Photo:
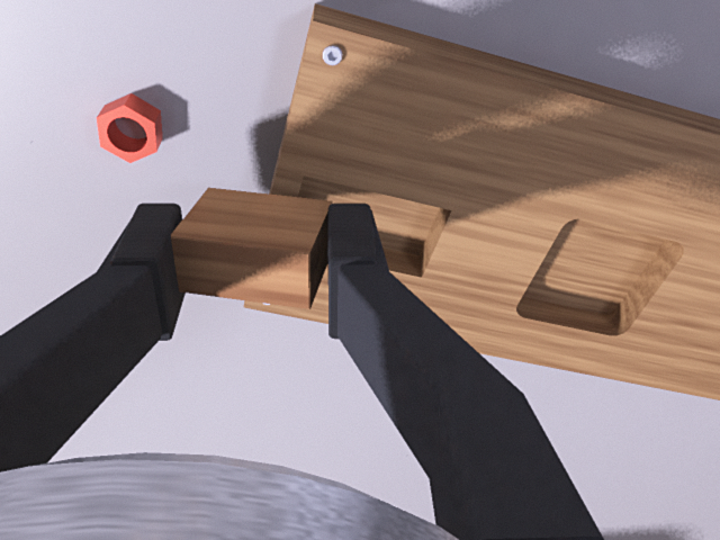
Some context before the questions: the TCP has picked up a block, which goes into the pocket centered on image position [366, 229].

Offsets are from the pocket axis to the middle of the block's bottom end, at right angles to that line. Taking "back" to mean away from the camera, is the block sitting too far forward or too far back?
too far forward
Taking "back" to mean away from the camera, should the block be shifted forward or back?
back
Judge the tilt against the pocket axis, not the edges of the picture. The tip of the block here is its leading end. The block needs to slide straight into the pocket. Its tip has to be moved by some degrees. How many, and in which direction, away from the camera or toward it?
4 degrees, toward the camera.
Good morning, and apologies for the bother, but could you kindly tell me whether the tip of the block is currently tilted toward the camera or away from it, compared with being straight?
Away
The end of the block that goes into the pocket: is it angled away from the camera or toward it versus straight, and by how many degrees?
Away from the camera, 4°
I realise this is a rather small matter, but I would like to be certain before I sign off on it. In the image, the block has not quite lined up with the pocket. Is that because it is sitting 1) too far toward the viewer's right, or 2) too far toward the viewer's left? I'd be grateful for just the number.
2
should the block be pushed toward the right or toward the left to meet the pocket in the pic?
toward the right
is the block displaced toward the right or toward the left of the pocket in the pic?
toward the left
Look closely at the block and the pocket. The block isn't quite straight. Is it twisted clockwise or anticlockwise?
anticlockwise
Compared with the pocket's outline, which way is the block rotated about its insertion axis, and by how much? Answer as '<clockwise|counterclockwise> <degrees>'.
counterclockwise 15
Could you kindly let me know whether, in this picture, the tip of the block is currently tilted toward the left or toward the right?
The tip is tilted toward the right.
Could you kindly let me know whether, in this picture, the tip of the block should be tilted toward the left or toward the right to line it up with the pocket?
The tip should be tilted toward the left.
